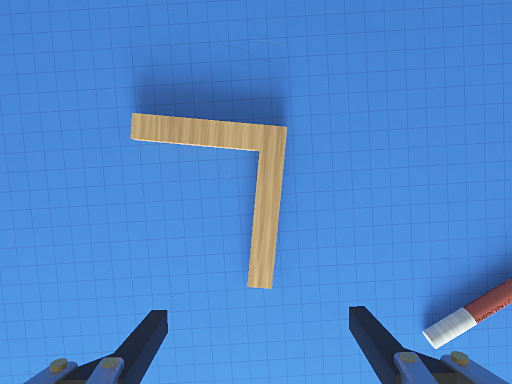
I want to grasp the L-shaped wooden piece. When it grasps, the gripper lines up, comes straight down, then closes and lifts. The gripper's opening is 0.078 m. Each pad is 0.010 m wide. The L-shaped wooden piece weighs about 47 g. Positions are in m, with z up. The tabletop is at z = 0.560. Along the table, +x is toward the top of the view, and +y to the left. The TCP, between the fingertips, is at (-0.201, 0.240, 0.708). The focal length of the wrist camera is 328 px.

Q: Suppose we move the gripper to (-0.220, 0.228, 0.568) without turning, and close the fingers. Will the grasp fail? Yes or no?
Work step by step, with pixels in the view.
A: Open fingertips: (225, 268) and (316, 266)
Their height above the table: 0.008 m
Way in: clear.
The fingers overlap it by 0.007 m from their tips.
Width at the pads: 0.020 m
Once gripped, the pads press on it head-on.
Weight: about 47 g
Center of mass: (236, 174), 0.082 m horizontally from the middle of where it's gripped
The pads can hold that.
Answer: No

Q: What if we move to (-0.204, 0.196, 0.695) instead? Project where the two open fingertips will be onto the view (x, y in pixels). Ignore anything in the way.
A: (269, 315) and (435, 312)

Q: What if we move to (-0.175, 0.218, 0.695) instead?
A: (222, 253) and (390, 250)
